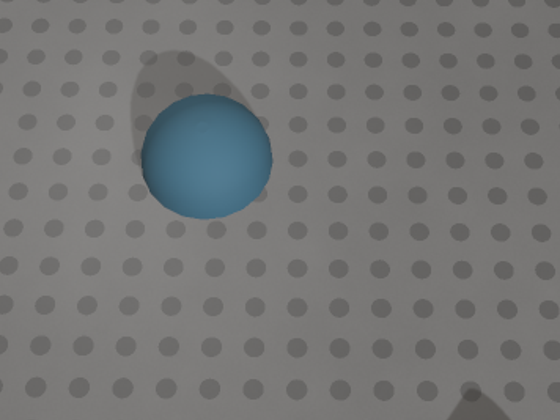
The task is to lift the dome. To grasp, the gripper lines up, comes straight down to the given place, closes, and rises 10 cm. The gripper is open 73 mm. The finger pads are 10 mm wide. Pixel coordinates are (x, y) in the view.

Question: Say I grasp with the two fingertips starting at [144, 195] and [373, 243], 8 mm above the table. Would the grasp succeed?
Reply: No
